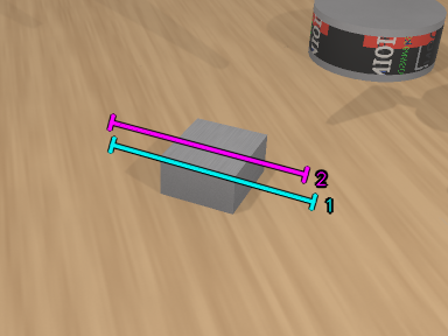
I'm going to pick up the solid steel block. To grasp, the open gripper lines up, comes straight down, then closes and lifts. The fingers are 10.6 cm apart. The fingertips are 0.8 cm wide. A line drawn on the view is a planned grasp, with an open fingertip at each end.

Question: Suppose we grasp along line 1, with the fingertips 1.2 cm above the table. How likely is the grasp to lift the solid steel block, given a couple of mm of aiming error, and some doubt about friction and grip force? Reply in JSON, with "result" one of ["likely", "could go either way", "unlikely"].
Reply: {"result": "likely"}
